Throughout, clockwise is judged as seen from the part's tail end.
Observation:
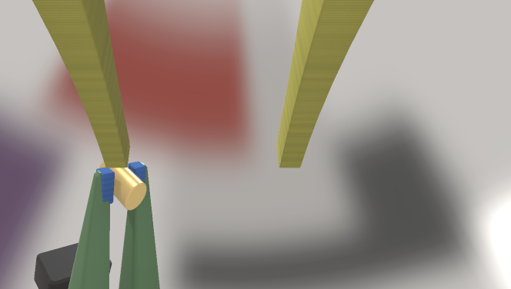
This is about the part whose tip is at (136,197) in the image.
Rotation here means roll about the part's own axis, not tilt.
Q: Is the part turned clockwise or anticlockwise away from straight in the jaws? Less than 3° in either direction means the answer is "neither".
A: Anticlockwise
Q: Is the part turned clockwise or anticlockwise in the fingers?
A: Anticlockwise
